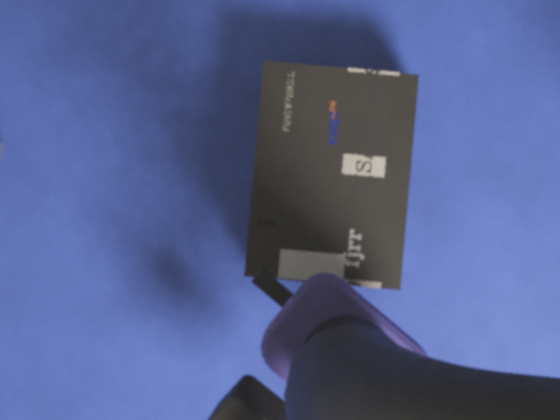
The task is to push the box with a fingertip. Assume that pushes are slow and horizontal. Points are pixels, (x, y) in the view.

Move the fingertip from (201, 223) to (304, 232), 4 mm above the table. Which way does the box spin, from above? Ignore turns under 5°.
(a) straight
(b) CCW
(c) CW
b
